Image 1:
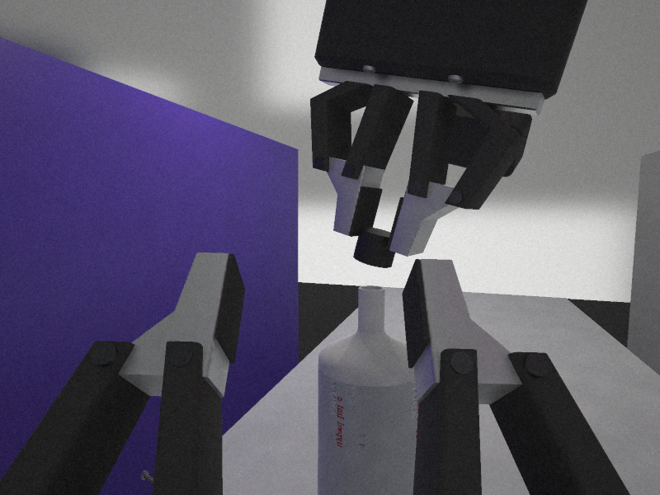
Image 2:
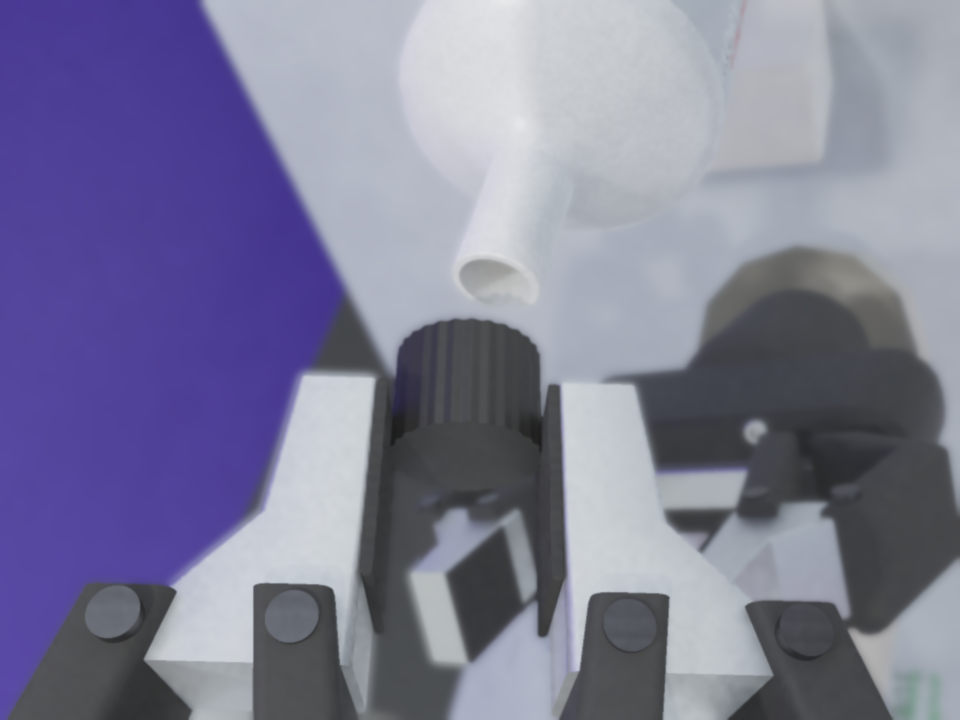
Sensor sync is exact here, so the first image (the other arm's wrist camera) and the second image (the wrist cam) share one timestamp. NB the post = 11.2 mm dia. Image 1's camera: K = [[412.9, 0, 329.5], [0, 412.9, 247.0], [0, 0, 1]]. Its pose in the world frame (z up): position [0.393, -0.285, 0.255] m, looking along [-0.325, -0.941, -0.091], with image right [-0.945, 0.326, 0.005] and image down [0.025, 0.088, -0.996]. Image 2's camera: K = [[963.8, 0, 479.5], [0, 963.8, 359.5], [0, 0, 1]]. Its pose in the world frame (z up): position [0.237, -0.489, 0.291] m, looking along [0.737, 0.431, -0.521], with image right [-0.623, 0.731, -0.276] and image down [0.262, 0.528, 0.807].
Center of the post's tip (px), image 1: (371, 287)
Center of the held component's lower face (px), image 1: (372, 261)
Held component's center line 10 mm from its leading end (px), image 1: (378, 238)
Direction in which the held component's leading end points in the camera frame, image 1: [-0.23, 0.95, 0.22]
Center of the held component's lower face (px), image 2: (468, 358)
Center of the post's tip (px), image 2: (495, 284)
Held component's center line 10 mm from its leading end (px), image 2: (466, 435)
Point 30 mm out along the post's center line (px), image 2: (418, 503)
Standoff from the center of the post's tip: 11.4 mm
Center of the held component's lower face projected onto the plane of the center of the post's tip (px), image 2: (495, 283)
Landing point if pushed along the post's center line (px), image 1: (371, 287)
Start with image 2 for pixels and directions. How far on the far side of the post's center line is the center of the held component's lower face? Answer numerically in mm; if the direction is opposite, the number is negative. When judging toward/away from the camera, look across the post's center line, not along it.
-0.2
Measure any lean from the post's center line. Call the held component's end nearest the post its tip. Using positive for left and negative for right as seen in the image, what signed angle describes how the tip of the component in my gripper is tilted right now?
15°
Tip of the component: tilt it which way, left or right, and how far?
15° to the right
